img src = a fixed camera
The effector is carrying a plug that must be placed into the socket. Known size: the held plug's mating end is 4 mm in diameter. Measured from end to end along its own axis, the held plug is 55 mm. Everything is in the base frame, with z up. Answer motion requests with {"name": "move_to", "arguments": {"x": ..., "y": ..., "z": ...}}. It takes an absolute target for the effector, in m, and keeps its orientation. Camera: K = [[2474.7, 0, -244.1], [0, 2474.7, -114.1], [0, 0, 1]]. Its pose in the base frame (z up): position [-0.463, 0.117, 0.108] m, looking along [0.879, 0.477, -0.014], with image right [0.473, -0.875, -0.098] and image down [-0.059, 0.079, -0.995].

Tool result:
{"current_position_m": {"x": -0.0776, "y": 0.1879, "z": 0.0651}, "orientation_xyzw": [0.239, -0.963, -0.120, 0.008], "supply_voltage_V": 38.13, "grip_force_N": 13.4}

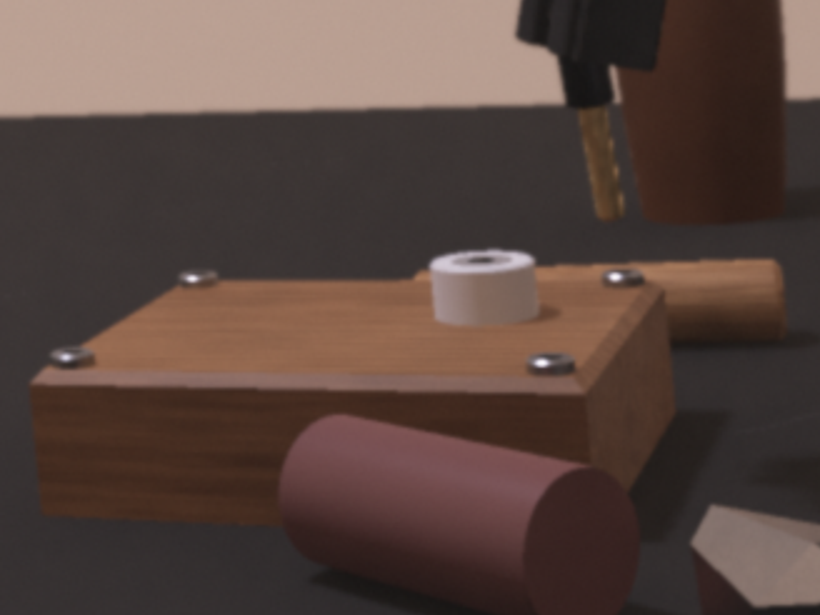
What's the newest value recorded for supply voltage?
38.13 V
